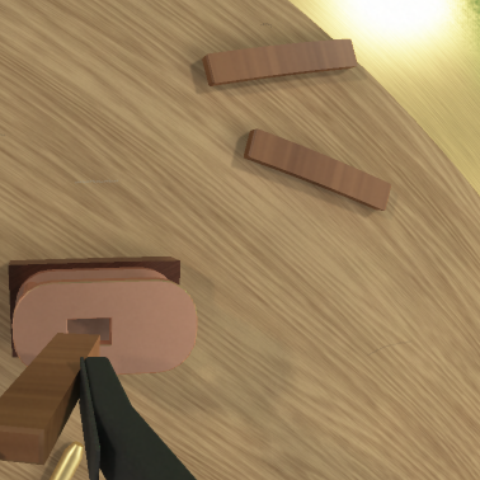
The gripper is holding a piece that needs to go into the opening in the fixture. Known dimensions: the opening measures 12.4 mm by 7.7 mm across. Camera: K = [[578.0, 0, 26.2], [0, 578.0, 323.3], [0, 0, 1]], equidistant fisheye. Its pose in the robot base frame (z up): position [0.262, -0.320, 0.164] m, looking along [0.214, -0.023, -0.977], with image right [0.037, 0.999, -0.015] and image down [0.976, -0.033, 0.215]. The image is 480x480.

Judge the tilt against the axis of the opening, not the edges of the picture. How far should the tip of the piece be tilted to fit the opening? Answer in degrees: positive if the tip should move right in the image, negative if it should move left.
-14°

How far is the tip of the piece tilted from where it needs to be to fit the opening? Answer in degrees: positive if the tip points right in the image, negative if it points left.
+14°

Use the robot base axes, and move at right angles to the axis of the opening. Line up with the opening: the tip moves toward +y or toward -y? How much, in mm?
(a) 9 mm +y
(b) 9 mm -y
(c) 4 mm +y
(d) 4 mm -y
c
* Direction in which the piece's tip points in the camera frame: [0.26, -0.22, 0.94]

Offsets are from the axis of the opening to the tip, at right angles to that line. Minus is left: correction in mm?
4 mm

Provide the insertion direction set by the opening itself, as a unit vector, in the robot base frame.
[0.00, 0.00, -1.00]

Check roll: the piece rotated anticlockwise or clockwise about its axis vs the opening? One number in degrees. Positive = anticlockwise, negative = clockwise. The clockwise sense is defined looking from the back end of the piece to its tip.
-1
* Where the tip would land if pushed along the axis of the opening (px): (75,331)
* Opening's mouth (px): (89,332)

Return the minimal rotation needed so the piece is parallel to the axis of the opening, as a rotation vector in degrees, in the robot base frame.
[-14, 0, 0]

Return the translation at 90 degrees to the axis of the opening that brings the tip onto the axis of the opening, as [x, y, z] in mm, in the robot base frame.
[0.5, 4.1, 0.0]
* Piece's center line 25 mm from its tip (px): (58,374)

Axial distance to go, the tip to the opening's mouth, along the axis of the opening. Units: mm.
Unclear when looking along the axis: probably 1 to 18 mm. A side view would help.
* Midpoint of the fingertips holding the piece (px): (37,381)
